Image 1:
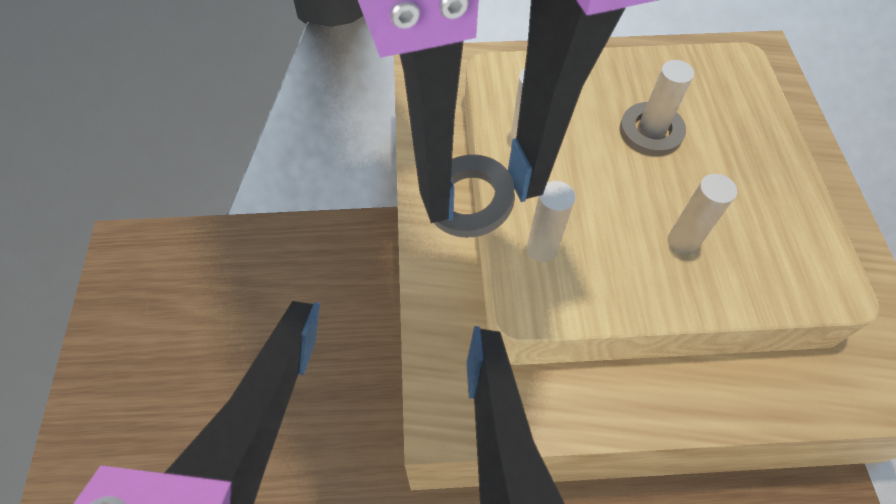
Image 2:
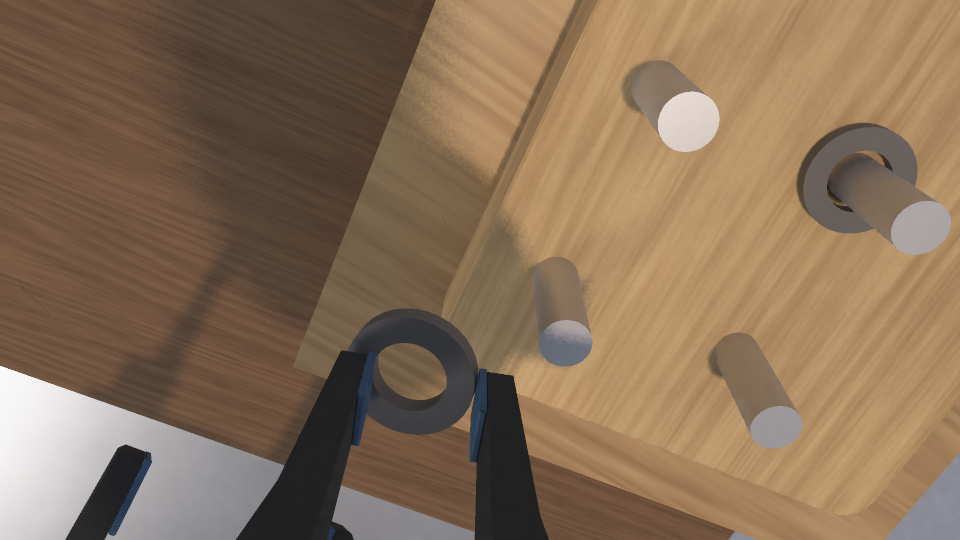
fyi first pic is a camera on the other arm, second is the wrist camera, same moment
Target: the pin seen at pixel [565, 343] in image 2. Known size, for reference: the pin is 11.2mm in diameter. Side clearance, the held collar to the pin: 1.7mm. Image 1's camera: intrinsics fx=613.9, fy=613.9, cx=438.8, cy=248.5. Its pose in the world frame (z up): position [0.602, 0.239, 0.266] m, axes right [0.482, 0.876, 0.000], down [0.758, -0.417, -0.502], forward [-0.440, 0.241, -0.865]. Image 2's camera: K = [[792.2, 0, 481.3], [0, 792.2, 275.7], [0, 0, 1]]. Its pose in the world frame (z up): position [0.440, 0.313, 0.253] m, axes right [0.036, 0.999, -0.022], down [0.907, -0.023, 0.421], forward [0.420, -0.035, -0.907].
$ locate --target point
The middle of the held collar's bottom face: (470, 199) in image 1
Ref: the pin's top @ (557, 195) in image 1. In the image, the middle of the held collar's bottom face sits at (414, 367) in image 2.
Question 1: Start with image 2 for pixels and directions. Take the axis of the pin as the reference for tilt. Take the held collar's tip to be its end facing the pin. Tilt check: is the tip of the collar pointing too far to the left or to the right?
right

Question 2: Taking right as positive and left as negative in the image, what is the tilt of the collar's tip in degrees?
9°

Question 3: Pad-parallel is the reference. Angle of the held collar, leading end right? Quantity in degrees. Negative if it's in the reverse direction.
10

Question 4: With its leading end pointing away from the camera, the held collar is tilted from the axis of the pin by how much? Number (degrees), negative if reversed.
2

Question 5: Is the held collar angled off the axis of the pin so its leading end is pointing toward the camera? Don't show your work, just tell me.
no

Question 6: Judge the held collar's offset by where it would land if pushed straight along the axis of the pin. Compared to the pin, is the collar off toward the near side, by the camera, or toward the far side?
Toward the near side, 2.3 mm.

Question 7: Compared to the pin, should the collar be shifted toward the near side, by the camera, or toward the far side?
Toward the far side, 2.3 mm.
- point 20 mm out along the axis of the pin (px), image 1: (568, 155)
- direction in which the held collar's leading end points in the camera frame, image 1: [0.16, 0.46, 0.87]
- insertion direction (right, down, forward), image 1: [0.00, 0.50, 0.87]
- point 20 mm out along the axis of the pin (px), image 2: (573, 397)
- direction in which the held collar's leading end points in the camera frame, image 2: [0.19, -0.38, 0.91]
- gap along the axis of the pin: 14.2 mm
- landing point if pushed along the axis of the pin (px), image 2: (421, 331)
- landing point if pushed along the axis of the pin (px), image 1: (468, 226)

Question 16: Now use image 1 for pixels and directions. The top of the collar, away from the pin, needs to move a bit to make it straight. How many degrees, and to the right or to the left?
9° to the right

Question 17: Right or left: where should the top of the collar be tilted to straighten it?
right

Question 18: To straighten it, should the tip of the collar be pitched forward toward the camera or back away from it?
The tip should be pitched forward toward the camera.

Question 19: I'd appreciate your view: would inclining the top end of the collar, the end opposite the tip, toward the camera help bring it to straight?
No
